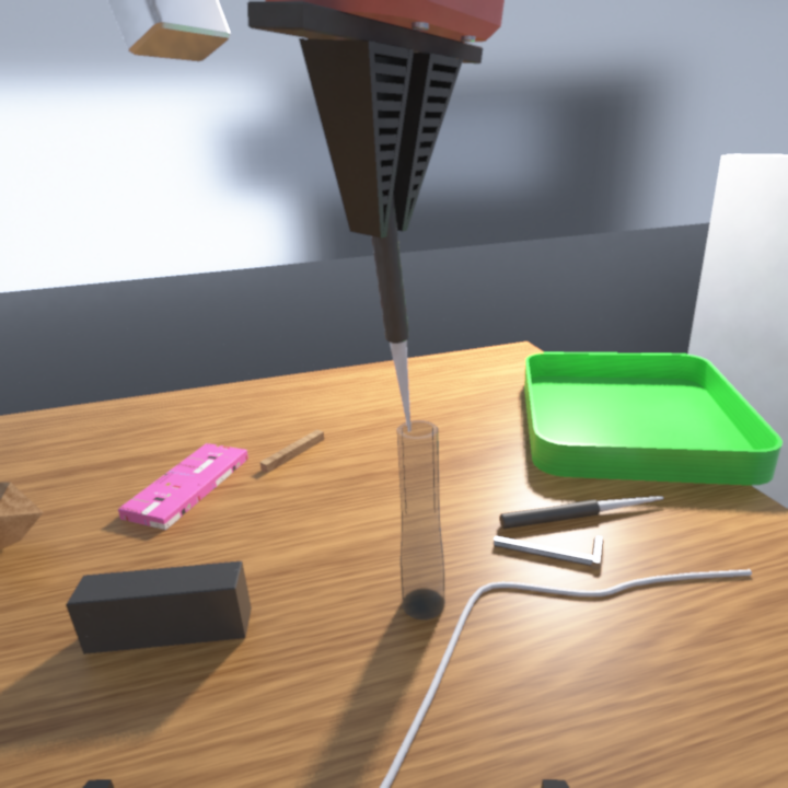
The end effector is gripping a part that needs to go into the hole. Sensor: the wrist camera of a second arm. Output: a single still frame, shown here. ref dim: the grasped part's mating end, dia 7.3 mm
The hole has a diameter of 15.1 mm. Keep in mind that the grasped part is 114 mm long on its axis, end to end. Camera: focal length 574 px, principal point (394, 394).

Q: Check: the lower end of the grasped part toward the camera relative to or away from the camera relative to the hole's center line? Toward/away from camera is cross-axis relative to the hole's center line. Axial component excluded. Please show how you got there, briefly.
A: Tip at (409, 430), hole at (417, 429)
Gap along the axis ≈ 3.4 mm
Pushed straight in, it lands at (409, 437)
Its miss has a component of 8.1 px toward the camera
Scale that way ≈ 0.99 px/mm
Offset = 8.1 / 0.99 = 8.2 mm
=> Toward
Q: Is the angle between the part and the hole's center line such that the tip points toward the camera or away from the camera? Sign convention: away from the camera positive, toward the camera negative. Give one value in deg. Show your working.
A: Tip at (409, 430)
50 mm back along its center line: (397, 333)
If it were straight, that would be at (405, 327)
The difference has a component of 4.6 px toward the camera
At about 0.72 px/mm, that's 4.6 / 0.72 = 6.4 mm
Its back end leans asin(6.4 / 50) = 7° that way, so its tip points away from the camera
=> 7
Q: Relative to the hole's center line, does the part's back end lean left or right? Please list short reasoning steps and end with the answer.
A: Tip at (409, 430)
50 mm back along its center line: (397, 333)
If it were straight, that would be at (405, 327)
The difference has a component of 8.2 px left
At about 2.36 px/mm, that's 8.2 / 2.36 = 3.5 mm
Its back end leans asin(3.5 / 50) = 4° that way, so its tip points right
=> Left
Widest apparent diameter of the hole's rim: 31 px
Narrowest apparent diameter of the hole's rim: 15 px
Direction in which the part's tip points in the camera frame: [0.12, 0.85, 0.52]
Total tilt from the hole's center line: 8°
